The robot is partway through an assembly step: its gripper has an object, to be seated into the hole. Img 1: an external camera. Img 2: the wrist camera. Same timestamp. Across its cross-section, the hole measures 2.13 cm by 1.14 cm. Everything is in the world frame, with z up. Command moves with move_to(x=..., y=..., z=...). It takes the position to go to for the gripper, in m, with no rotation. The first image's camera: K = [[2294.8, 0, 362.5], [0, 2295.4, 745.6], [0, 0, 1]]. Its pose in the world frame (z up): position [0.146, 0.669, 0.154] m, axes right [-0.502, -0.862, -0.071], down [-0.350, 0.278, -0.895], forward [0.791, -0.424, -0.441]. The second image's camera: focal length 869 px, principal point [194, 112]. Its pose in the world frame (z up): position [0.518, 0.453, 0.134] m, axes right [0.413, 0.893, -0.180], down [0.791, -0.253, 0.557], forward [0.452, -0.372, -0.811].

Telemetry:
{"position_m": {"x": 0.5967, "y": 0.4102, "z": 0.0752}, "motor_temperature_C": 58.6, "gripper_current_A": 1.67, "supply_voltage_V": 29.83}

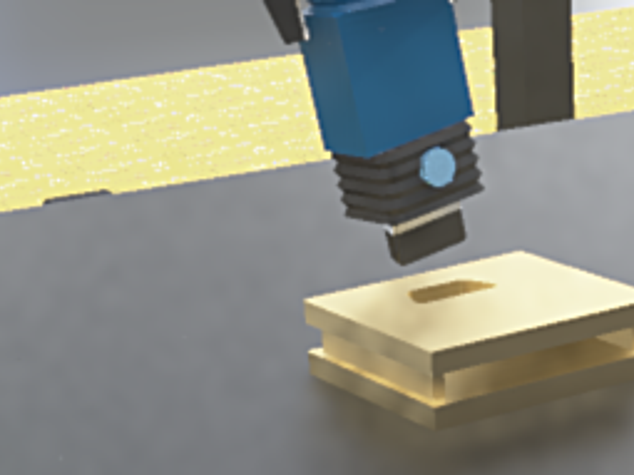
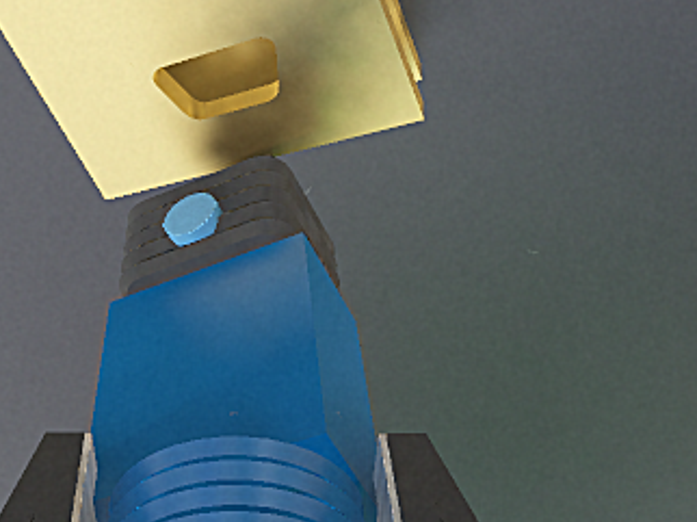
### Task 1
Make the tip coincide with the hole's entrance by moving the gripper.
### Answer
move_to(x=0.5792, y=0.4153, z=0.0705)
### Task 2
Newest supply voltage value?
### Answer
29.83 V
